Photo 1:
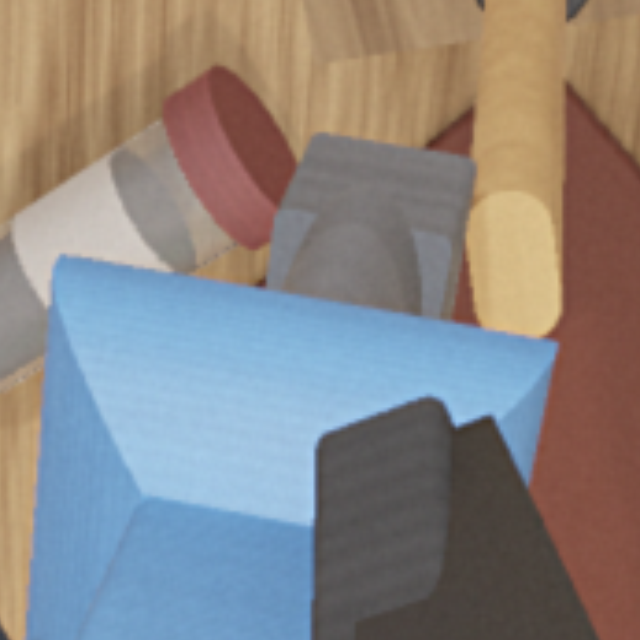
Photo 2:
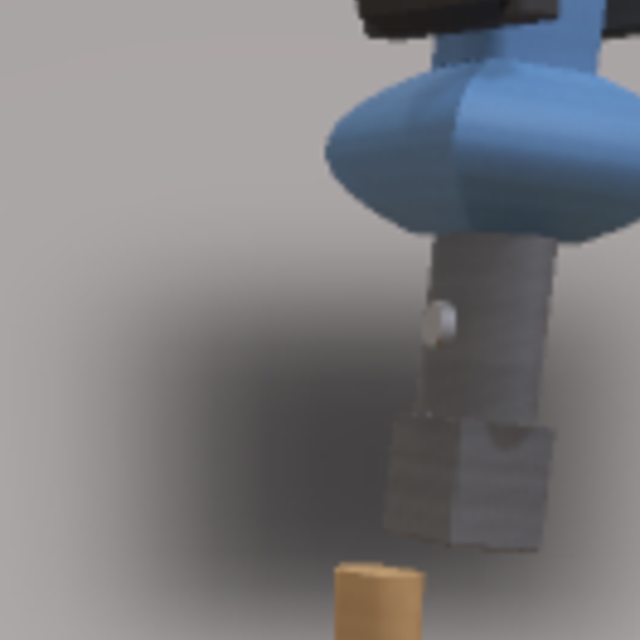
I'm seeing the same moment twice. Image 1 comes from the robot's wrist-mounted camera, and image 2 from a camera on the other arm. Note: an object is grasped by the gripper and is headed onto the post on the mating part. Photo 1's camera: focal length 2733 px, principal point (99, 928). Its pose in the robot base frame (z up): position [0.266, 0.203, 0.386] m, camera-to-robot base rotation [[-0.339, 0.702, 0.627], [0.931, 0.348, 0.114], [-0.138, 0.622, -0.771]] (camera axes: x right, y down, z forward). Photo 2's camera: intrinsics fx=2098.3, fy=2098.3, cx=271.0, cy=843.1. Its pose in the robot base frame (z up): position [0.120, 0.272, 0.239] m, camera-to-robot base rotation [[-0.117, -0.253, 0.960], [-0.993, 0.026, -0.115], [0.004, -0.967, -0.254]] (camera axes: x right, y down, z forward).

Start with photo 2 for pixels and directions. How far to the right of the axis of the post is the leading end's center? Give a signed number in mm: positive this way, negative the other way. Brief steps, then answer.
Leading end at (459, 541), post at (378, 570)
Gap along the axis ≈ 2.8 mm
Pushed straight on, it lands at (459, 567)
Its miss has a component of 80.2 px right
Scale that way ≈ 9.35 px/mm
Offset = 80.2 / 9.35 = 8.6 mm
Answer: 8.6
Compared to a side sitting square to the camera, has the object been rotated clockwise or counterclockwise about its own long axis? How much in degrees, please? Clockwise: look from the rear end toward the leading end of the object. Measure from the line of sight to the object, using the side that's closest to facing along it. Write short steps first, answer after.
Across its leading end, its midline runs from (413, 538) to (505, 544)
Square to the camera, that would run from (407, 536) to (511, 546)
So it's rolled about 28° counterclockwise
Answer: 28° counterclockwise
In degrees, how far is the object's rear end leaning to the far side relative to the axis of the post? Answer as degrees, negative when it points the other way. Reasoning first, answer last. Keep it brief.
If it were straight, the object would be seen about 84° from end-on
It's seen about 86° from end-on
Its rear end leans 86 - 84 = 2° to the far side, so its leading end points to the near side
Answer: 2
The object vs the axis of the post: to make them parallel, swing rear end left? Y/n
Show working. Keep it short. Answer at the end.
Leading end at (459, 541)
50 mm back along its center line: (515, 51)
If it were straight, that would be at (473, 46)
The difference has a component of 42.8 px right
At about 9.86 px/mm, that's 42.8 / 9.86 = 4.3 mm
Its rear end leans asin(4.3 / 50) = 5° that way, so its leading end points left
Answer: Yes
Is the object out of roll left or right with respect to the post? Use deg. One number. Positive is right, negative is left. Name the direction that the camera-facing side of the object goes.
-17
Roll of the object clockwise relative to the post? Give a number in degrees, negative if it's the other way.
17
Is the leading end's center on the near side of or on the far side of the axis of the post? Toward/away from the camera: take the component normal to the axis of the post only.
Far side
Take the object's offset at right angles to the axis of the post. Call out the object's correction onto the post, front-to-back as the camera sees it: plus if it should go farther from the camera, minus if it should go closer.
-3.5 mm
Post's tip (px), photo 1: (513, 268)
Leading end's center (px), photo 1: (377, 259)
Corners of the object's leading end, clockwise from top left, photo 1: (311, 128), (480, 157), (440, 384), (281, 355)
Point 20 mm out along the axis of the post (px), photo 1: (506, 406)
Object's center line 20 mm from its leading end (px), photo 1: (327, 392)
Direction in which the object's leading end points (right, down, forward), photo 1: [0.23, -0.60, 0.76]
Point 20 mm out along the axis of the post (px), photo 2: (382, 378)
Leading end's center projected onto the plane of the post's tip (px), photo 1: (380, 241)
